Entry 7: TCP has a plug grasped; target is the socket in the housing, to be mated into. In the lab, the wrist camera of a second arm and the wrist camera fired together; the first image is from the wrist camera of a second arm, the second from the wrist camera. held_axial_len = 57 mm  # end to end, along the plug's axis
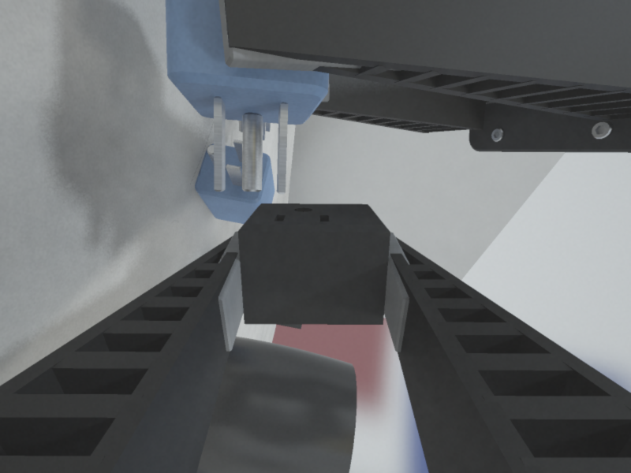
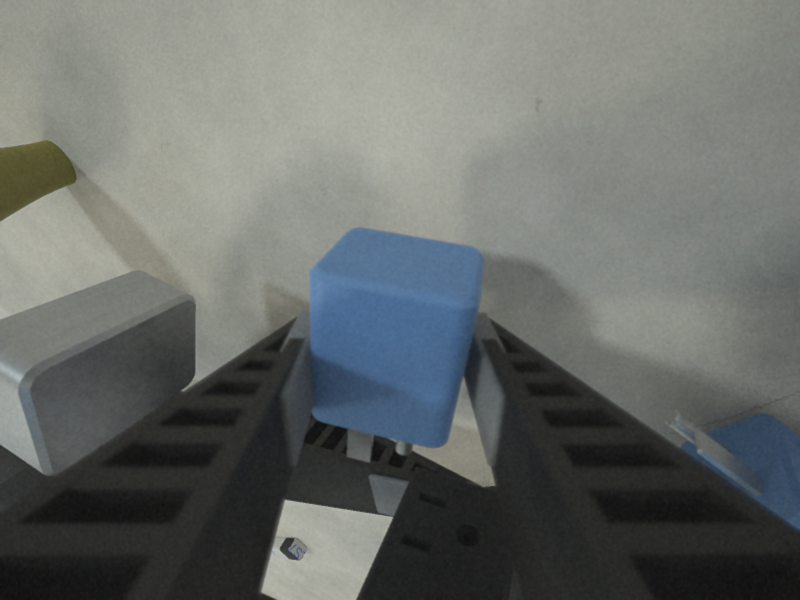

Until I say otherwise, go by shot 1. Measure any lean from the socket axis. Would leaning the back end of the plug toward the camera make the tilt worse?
No
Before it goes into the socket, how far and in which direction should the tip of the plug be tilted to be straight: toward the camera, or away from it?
8° away from the camera
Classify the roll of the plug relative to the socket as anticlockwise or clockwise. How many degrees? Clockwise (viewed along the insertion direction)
anticlockwise, 10°
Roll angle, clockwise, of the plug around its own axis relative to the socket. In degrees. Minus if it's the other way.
-10
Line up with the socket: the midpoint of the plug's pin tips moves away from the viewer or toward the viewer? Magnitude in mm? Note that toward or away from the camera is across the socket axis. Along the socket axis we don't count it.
away, 19.7 mm
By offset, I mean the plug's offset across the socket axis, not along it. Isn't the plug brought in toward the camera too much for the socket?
Yes
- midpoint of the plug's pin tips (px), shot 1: (251, 192)
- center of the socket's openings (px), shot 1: (302, 214)
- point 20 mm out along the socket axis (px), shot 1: (302, 144)
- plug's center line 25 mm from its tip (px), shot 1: (252, 75)
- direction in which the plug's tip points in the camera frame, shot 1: [-0.04, 0.99, 0.15]
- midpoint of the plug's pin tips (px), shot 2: (383, 444)
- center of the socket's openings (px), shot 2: (444, 527)
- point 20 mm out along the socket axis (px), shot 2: (446, 468)
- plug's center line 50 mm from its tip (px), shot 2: (401, 287)
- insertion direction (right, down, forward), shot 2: [0.02, 0.90, 0.43]
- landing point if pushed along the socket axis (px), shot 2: (384, 470)
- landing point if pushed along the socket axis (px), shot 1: (253, 233)
